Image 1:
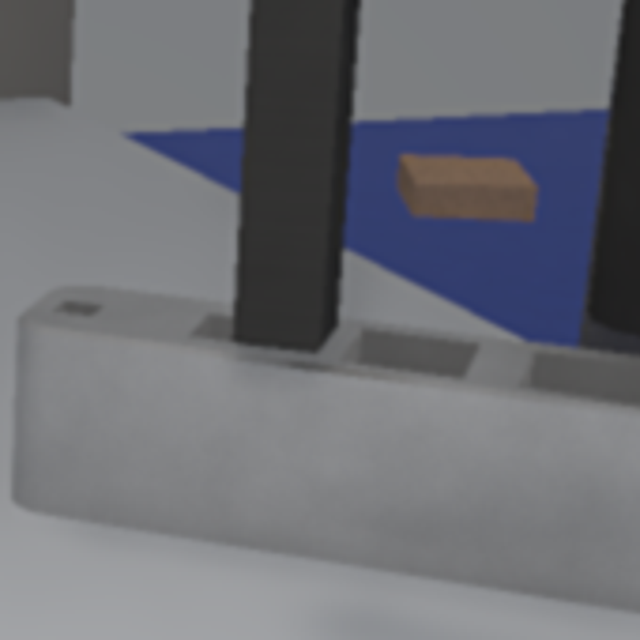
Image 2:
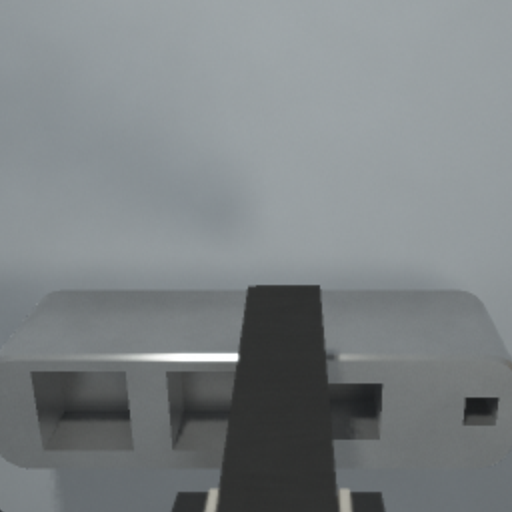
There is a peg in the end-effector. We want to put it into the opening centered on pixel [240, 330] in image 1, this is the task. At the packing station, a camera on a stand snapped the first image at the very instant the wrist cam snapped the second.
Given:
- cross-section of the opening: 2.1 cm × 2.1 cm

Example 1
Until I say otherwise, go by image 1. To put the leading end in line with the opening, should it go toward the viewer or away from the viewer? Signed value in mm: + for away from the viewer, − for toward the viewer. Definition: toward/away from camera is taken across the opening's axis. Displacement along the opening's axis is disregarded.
42.9
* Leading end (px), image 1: (285, 338)
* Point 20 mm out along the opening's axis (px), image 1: (246, 251)
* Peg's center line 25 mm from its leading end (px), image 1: (292, 229)
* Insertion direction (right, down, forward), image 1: [-0.03, 0.94, 0.34]
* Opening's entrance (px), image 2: (348, 412)
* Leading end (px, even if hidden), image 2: (284, 315)
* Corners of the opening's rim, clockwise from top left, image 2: (315, 383), (382, 383), (380, 439), (315, 439)
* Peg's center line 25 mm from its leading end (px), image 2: (283, 361)
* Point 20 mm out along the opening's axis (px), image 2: (351, 451)
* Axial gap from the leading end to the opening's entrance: 11.9 mm
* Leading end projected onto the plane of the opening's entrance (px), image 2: (285, 297)
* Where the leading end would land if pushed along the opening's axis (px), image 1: (281, 388)
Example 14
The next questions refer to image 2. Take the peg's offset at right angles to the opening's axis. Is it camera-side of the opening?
Yes.
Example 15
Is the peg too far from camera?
No
